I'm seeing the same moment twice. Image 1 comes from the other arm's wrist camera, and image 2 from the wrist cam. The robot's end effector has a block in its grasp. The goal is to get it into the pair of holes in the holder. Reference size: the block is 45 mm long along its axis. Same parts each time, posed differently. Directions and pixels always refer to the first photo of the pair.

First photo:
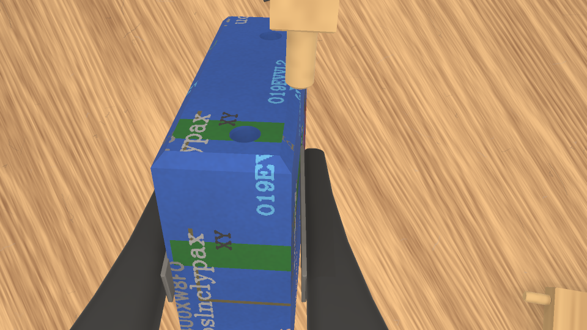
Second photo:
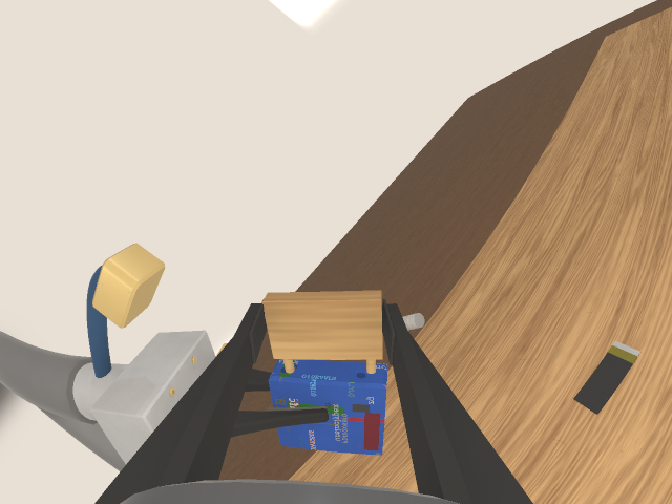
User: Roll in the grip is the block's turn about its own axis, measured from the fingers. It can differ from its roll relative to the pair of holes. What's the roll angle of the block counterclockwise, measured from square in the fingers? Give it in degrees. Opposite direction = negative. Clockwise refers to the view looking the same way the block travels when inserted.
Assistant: -6
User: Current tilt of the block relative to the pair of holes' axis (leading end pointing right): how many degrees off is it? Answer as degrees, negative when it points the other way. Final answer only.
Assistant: -2
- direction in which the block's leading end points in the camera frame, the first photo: [-0.04, 0.79, 0.61]

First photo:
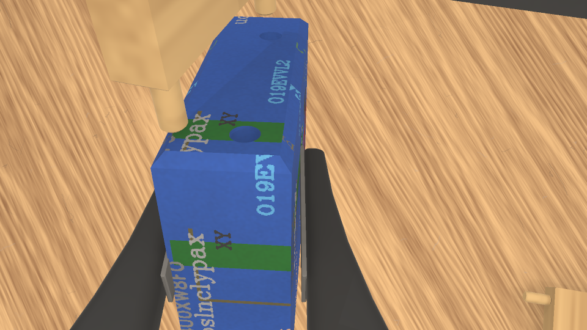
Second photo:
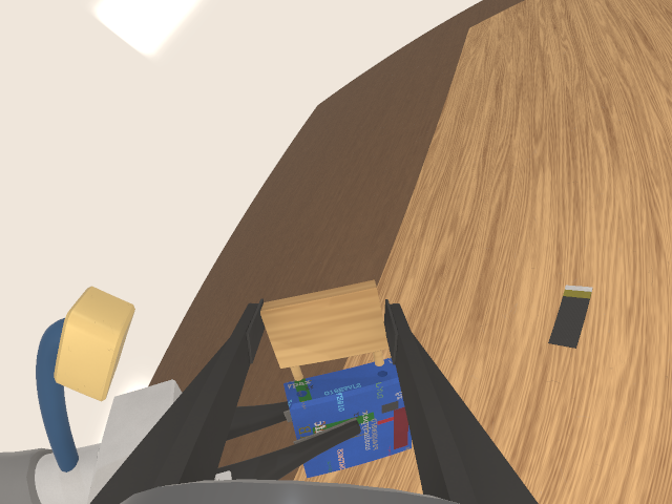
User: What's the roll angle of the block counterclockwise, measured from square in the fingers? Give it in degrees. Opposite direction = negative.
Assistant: 0
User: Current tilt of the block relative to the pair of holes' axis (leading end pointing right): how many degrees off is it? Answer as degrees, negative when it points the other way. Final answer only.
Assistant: 3
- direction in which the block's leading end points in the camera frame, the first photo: [0.03, 0.73, 0.68]

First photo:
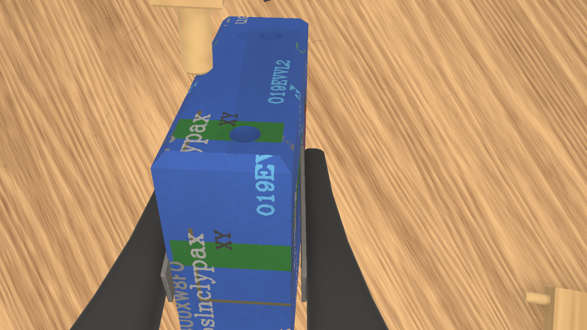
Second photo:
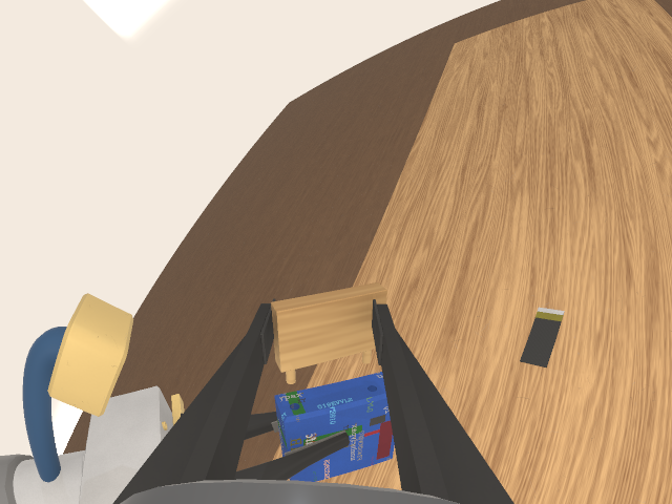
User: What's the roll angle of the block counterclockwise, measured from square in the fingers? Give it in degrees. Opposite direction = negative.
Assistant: 25
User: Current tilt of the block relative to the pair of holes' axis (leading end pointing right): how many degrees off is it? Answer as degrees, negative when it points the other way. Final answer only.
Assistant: -3
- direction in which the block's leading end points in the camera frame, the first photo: [-0.05, 0.81, 0.58]

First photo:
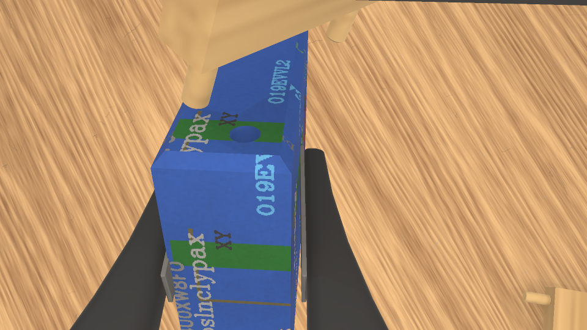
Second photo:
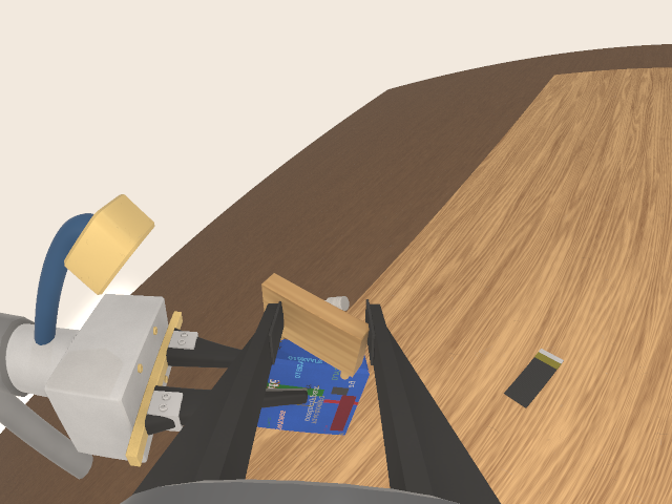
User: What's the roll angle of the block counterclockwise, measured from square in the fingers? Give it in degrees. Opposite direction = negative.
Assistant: -32
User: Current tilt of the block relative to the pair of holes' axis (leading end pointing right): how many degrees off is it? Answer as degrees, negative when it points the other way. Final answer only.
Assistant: -17
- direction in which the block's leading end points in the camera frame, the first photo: [-0.31, 0.65, 0.69]
